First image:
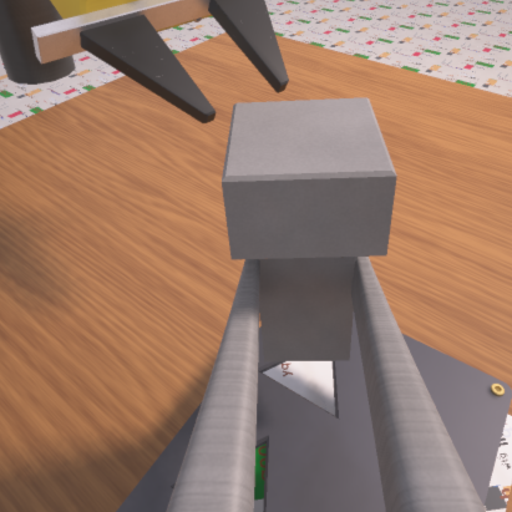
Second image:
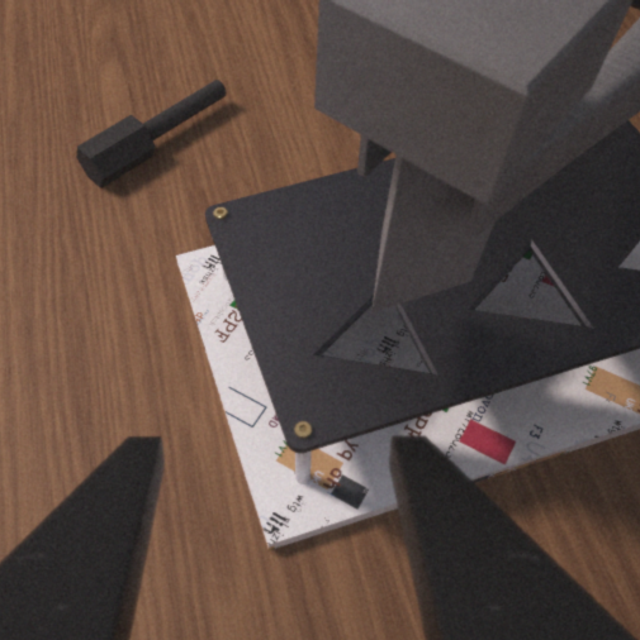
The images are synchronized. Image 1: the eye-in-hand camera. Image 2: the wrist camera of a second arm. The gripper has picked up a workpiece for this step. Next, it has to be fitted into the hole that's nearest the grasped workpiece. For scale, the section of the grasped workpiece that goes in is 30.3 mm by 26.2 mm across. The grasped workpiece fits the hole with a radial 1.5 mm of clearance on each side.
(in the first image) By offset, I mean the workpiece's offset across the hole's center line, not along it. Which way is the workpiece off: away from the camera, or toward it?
toward

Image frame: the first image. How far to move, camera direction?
5.5 mm away from the camera.

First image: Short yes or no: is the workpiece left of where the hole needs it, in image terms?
Yes

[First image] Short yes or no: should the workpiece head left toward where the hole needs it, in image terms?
No

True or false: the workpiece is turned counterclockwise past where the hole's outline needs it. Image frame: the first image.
True

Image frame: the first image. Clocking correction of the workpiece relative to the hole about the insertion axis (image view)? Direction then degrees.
CW 32 deg

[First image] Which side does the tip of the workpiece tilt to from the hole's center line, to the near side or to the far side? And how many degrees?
1 degree to the near side

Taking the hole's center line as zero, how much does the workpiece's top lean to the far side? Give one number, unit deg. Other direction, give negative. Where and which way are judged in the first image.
+1
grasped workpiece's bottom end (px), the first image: [305, 340]
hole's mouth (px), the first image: [308, 372]
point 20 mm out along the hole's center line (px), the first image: [311, 343]
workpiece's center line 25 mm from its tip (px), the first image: [305, 294]
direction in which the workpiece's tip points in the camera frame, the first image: [0.06, 0.82, 0.58]
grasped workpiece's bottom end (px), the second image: [408, 272]
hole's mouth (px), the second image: [379, 335]
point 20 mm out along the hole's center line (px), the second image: [385, 297]
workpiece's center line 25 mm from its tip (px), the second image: [423, 215]
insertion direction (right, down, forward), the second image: [0.04, 0.54, 0.84]
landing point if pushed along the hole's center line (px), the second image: [396, 329]
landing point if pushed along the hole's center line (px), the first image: [302, 383]

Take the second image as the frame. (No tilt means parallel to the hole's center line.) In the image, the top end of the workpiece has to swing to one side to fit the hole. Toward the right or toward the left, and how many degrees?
Toward the left, 2°

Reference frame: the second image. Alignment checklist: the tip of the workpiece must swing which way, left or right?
right

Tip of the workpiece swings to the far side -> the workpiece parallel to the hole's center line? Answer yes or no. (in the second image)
no

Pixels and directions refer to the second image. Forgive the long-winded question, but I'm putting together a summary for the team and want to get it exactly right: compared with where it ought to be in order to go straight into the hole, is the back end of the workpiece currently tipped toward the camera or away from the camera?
Toward
